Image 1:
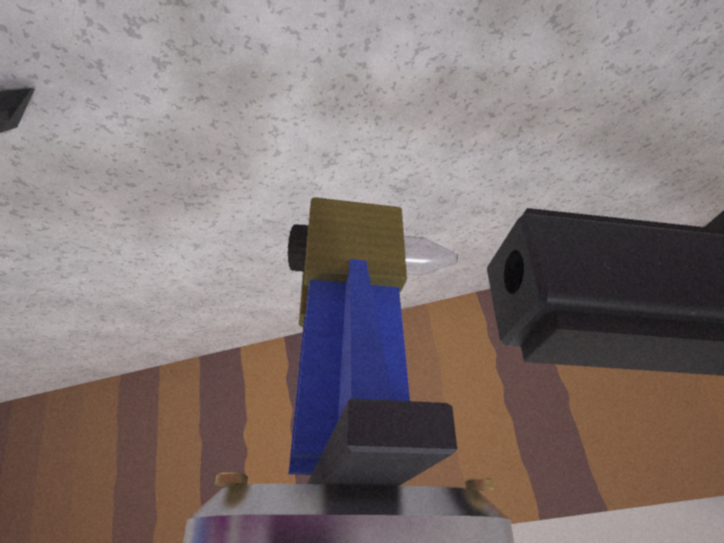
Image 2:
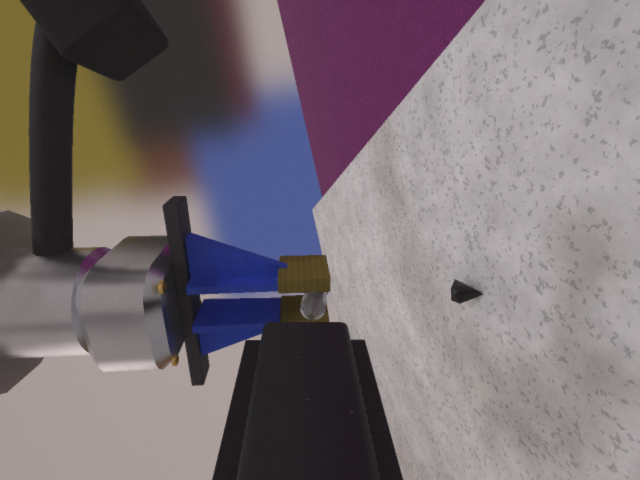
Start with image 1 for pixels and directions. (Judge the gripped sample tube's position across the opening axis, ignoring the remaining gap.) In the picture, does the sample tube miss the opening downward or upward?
It misses upward in the picture.
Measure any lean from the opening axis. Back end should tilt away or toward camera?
toward
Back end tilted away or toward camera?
away
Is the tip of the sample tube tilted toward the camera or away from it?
toward
